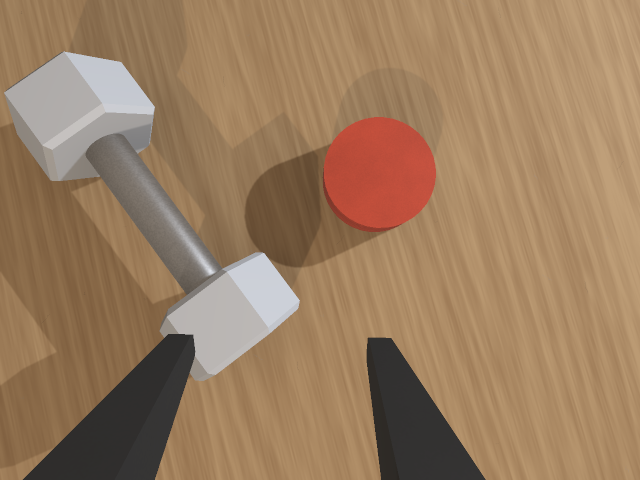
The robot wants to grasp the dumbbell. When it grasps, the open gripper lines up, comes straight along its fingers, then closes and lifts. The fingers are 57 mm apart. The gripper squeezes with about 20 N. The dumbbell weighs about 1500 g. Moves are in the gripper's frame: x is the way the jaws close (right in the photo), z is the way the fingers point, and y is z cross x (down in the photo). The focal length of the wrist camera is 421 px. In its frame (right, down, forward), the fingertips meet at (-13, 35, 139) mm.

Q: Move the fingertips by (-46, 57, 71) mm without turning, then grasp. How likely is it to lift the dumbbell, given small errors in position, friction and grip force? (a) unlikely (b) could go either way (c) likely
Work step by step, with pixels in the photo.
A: Open fingertips: (154, 340) and (260, 342)
Their height above the table: 38 mm
Way in: a finger hits the dumbbell at (259, 338).
Answer: a
